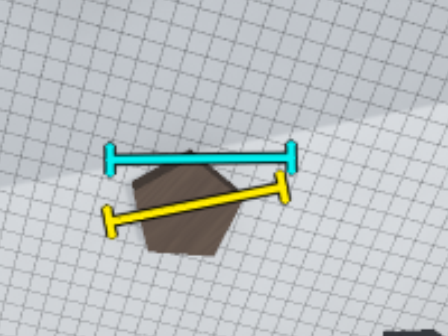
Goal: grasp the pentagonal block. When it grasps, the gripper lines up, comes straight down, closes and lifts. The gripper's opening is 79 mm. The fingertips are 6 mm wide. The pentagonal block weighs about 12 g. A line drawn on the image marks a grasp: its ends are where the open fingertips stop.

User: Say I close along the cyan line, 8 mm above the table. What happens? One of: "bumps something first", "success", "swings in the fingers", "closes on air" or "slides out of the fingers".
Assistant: slides out of the fingers
